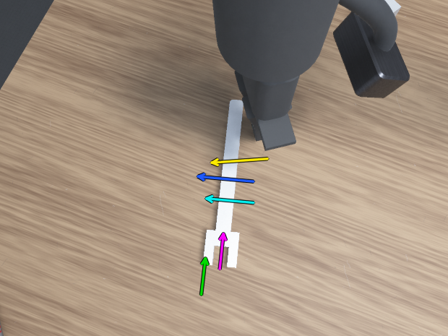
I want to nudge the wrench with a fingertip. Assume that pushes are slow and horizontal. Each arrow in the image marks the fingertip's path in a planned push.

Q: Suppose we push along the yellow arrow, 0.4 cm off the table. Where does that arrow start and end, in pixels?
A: From [267, 158] to [212, 162]

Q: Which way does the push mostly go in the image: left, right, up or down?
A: left

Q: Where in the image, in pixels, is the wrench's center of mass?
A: [227, 186]

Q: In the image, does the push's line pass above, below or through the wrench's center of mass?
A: Above it

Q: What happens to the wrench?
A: It slides, and turns counterclockwise by about 20° (seen from above).
